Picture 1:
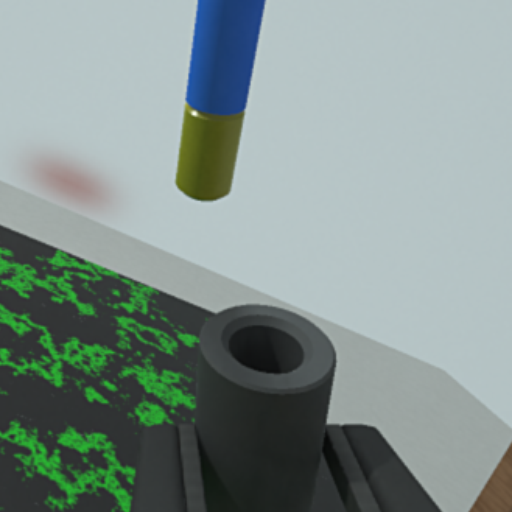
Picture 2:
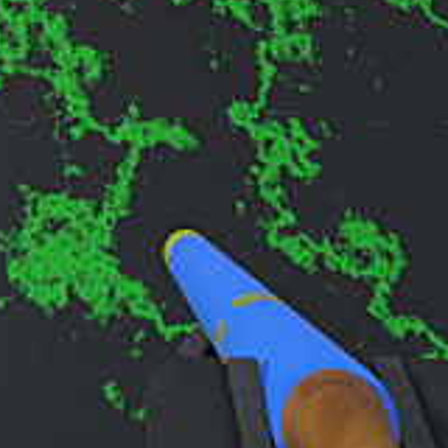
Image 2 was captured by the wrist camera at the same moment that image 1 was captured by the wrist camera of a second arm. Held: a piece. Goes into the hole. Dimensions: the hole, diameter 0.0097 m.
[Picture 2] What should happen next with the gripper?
Swing the piece's rear end 4° to the left and 9° toward the top of the picture, pivoting on its leading end. Shift the piece 7 mm to the right and 20 mm toward the bottom of the picture. Then push it straight in.
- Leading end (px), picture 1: (202, 189)
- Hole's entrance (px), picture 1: (266, 342)
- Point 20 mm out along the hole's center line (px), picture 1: (282, 202)
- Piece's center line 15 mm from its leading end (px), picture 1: (215, 100)
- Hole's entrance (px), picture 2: (227, 365)
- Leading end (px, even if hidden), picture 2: (185, 253)
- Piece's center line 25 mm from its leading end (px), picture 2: (197, 266)
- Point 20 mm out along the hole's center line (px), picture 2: (232, 368)
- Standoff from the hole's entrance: 13 mm
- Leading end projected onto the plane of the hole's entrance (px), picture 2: (185, 257)
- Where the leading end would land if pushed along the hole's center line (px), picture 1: (198, 261)

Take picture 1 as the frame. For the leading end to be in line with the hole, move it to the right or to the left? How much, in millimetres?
11 mm right

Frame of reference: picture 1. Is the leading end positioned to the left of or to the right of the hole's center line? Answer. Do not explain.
Left

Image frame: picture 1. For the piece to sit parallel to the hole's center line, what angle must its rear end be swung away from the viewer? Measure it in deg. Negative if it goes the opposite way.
8

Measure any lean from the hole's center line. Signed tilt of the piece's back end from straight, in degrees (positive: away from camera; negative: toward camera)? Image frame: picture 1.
-8°
